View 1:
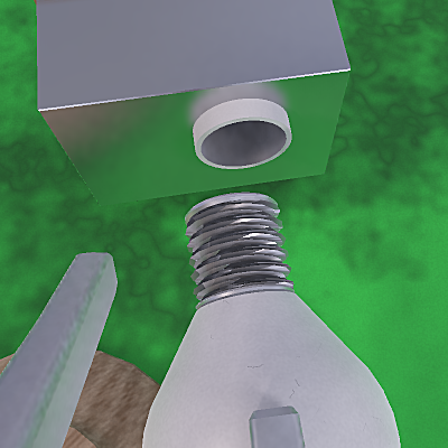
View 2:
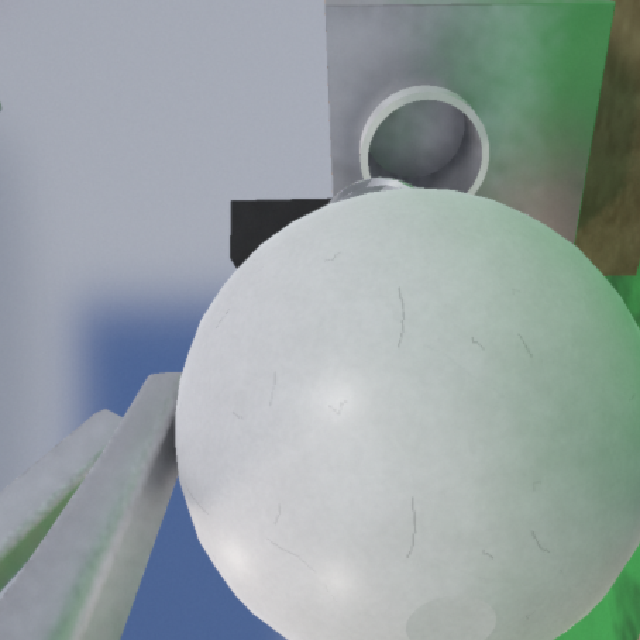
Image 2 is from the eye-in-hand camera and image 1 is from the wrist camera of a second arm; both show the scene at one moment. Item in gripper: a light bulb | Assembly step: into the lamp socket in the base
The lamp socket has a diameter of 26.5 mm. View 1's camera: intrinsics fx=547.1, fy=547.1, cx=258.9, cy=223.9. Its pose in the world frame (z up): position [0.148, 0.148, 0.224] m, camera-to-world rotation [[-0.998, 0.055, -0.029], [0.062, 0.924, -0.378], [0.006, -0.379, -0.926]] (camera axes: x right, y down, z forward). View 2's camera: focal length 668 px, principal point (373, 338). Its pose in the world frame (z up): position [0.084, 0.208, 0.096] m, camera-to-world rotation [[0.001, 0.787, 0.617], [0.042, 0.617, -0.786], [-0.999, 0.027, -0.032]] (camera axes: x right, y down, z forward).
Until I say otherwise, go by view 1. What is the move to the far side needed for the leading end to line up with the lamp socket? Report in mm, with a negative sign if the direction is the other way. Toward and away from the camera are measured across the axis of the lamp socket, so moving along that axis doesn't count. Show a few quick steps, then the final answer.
View 1: leading end at (231, 211), lamp socket at (243, 145)
View 2: leading end at (379, 236), lamp socket at (425, 159)
Let g be the gap along the axis, d the offset away from view 1's camera, and s the offset to the right in view 1
s ≈ -6.7 mm
In view 1 it looks 16.7 mm out along the axis: 0.86 g + 0.5 d + 0.01 s = 16.7
In view 2 it looks -13.7 mm across the axis (right is positive): 0.95 d + 0.31 s = -13.7
Solving: g = 26.6 mm, d = -12.2 mm
Answer: +12.2
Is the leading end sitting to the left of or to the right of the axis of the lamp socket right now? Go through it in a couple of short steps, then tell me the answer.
Leading end at (231, 211), lamp socket at (243, 145)
Gap along the axis ≈ 26.6 mm
Pushed straight in, it lands at (218, 127)
Its miss has a component of 22.6 px left
Scale that way ≈ 3.38 px/mm
Offset = 22.6 / 3.38 = 6.7 mm
Answer: Left
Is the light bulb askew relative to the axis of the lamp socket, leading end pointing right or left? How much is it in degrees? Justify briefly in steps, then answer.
Leading end at (231, 211)
30 mm back along its center line: (249, 321)
If it were straight, that would be at (248, 321)
The difference has a component of 1.2 px right
At about 4.04 px/mm, that's 1.2 / 4.04 = 0.3 mm
Its tail end leans asin(0.3 / 30) = 1° that way, so its leading end points left
Answer: 1 deg left
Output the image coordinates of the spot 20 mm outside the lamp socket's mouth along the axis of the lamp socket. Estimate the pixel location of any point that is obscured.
(254, 203)
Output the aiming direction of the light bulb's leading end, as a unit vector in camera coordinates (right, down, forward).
[-0.17, -0.92, 0.35]
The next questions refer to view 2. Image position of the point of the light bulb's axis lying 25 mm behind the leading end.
(390, 294)
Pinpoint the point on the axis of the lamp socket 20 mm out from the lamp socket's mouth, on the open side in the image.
(435, 189)
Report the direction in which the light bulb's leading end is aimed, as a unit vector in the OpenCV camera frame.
[-0.07, -0.53, 0.85]
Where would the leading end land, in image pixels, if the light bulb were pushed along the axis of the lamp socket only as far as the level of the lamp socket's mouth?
(373, 190)
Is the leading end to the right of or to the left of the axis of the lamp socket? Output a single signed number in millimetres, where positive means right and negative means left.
-13.2
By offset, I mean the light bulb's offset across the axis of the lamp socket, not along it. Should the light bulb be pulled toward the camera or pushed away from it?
pulled
